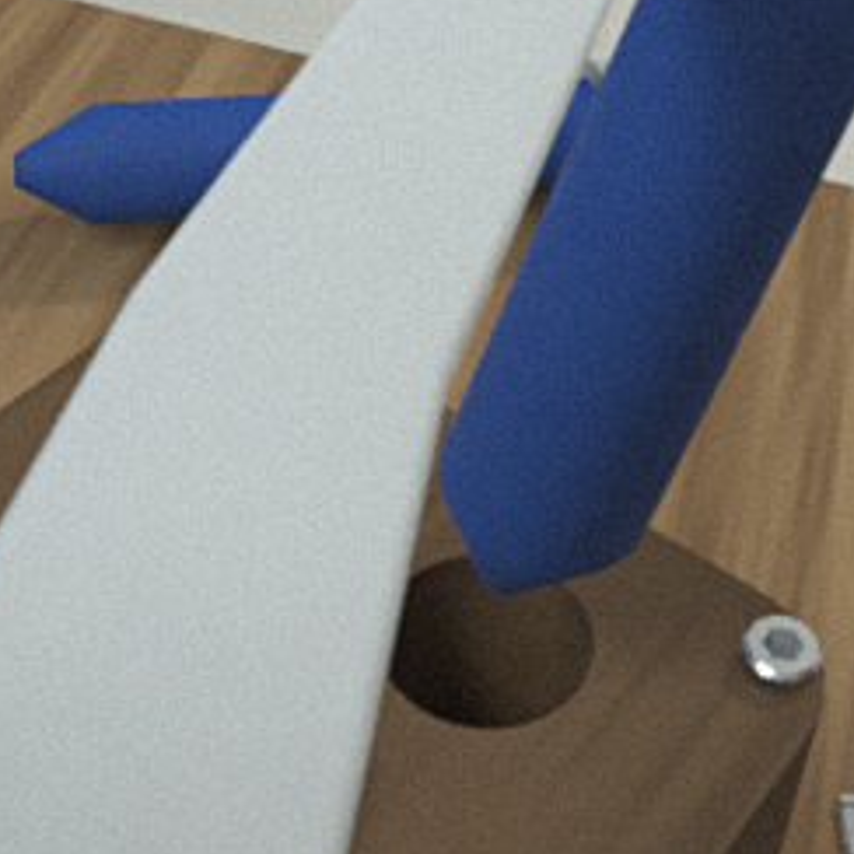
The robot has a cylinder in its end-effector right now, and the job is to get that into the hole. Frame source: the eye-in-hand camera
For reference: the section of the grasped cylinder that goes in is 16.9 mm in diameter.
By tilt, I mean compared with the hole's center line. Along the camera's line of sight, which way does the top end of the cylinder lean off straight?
Toward the camera

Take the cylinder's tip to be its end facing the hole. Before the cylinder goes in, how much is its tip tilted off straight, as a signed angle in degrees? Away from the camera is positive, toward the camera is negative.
+3°

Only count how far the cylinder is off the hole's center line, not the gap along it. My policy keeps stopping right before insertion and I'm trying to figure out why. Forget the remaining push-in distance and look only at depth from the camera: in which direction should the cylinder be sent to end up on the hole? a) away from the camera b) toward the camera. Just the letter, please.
a

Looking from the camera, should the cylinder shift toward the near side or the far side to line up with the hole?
Far side

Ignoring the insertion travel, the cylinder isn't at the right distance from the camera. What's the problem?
It's too close to the camera.

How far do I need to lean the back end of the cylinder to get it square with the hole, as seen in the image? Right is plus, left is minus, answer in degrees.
-10°
